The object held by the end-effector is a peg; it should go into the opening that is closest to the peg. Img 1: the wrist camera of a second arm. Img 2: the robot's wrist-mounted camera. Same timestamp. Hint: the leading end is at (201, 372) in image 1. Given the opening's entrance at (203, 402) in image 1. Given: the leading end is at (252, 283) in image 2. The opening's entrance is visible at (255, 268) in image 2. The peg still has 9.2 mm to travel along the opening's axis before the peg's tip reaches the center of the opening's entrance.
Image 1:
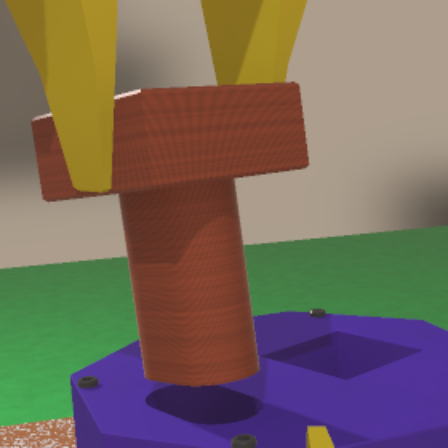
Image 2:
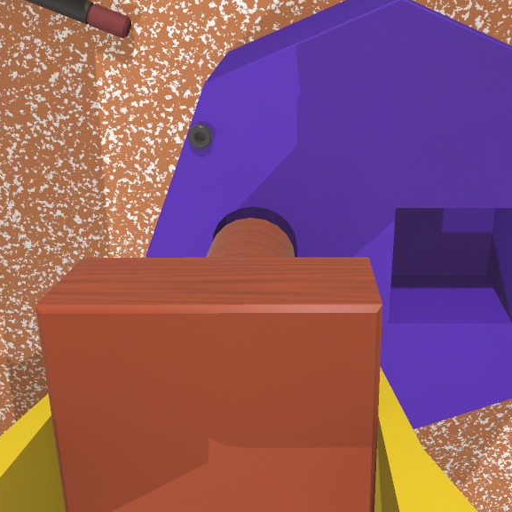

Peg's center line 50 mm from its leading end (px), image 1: (177, 203)
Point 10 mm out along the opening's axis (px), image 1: (201, 369)
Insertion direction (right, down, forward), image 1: [0.05, 0.98, 0.19]
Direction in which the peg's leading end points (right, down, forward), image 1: [0.13, 0.99, 0.10]
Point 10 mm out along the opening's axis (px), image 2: (252, 284)
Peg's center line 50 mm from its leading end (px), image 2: (234, 368)
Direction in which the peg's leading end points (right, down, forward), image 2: [-0.01, -0.31, 0.95]
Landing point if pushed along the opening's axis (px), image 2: (255, 268)
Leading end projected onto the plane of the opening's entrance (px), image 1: (203, 402)

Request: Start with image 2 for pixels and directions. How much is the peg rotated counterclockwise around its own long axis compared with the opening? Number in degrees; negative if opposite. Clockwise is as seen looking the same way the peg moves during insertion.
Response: 0

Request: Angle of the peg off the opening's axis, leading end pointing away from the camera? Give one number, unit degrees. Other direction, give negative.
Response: 7

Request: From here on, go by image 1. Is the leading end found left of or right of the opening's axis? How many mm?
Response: 0.0 mm
